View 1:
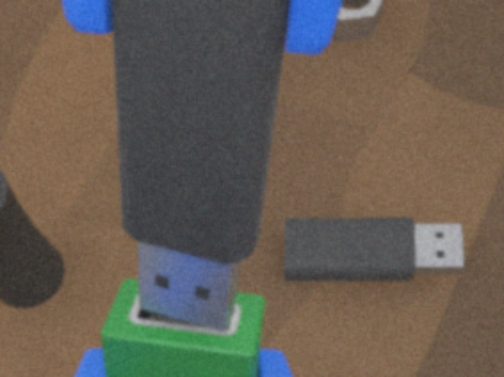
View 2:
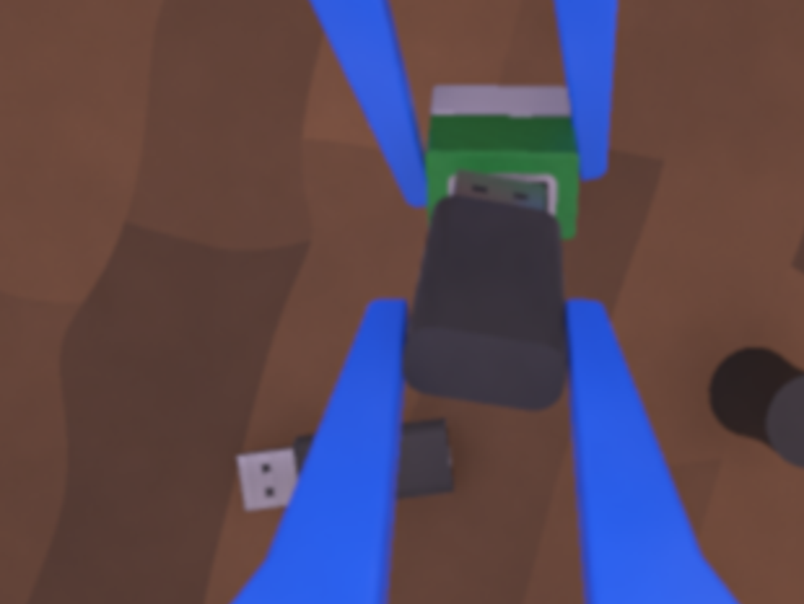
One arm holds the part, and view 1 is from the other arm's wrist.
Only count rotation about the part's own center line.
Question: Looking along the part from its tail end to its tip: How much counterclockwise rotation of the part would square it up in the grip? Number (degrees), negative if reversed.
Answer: 9
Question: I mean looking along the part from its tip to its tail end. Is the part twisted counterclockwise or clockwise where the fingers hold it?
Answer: counterclockwise
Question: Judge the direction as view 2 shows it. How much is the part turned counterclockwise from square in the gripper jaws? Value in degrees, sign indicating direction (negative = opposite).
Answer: -9
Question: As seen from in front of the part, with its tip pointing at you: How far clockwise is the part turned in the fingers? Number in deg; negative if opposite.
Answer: -9
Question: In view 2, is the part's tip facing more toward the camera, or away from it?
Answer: away
